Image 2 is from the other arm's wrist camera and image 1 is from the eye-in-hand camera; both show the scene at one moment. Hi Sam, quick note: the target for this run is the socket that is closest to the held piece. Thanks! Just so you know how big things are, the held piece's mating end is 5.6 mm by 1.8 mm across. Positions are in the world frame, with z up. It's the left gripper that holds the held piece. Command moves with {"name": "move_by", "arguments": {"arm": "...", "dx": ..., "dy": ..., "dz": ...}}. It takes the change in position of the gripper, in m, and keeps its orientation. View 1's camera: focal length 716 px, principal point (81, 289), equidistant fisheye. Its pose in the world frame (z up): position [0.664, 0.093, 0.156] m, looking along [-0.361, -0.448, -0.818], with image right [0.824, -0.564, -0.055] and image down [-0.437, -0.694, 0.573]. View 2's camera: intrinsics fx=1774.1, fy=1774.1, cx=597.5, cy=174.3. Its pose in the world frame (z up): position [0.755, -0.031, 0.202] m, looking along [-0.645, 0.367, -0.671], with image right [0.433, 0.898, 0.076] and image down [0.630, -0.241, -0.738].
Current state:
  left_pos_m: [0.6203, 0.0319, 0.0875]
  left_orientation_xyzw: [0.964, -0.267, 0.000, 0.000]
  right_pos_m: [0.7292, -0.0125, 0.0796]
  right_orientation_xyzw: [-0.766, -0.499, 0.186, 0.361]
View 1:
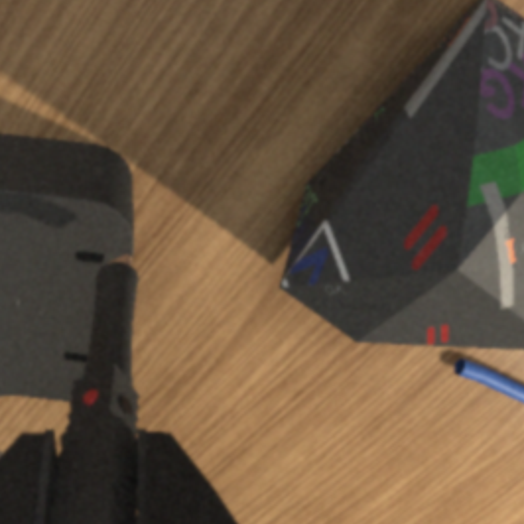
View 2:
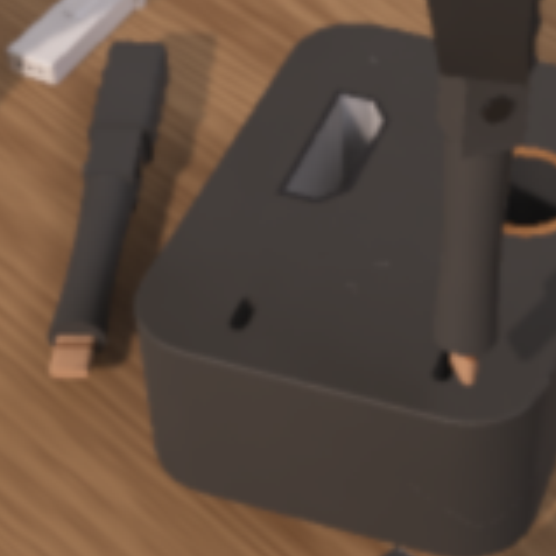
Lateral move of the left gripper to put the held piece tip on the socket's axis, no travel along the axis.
{"name": "move_by", "arguments": {"arm": "left", "dx": -0.0069, "dy": 0.0008, "dz": 0.0000}}
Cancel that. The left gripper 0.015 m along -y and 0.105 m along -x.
{"name": "move_by", "arguments": {"arm": "left", "dx": -0.1050, "dy": -0.0150, "dz": 0.0000}}
